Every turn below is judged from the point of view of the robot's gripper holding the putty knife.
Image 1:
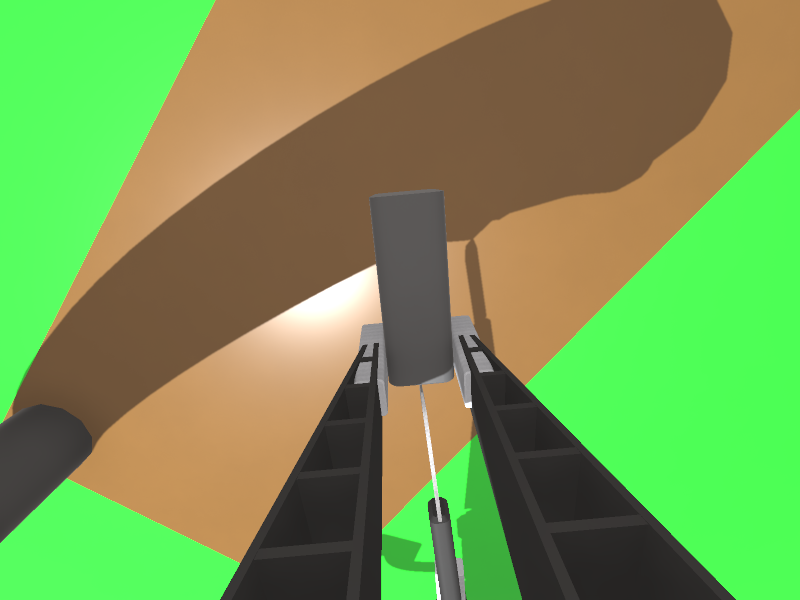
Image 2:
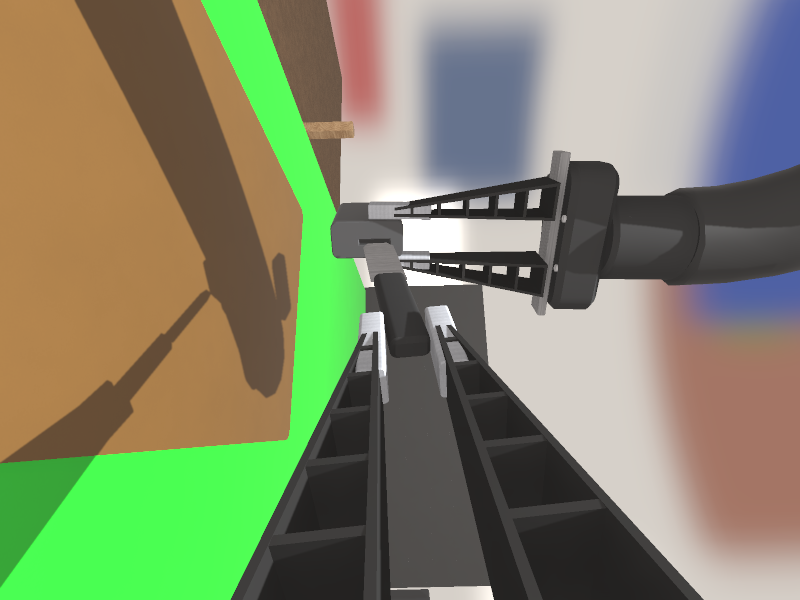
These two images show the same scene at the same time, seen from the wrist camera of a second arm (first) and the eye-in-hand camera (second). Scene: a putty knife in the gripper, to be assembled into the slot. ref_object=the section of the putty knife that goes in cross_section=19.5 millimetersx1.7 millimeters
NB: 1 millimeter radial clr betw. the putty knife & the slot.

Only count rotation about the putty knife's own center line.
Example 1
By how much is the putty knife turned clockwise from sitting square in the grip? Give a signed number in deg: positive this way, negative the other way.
+5
